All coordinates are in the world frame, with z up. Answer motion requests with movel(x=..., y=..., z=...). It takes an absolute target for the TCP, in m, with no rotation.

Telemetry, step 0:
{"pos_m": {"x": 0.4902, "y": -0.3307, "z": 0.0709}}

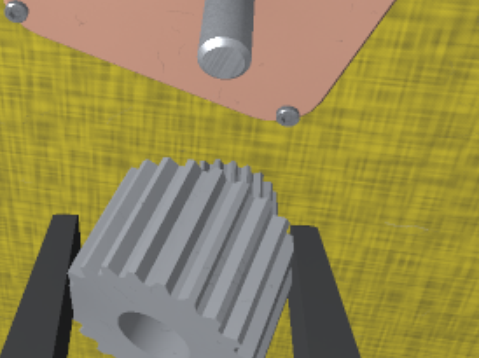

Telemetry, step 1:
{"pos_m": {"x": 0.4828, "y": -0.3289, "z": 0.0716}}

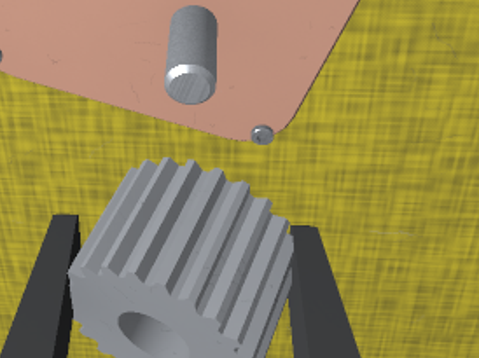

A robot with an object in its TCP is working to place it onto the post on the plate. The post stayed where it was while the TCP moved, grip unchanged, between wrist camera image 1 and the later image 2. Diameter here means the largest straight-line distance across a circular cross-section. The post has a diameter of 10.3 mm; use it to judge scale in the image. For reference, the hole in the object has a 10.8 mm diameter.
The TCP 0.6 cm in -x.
movel(x=0.4768, y=-0.3289, z=0.0716)
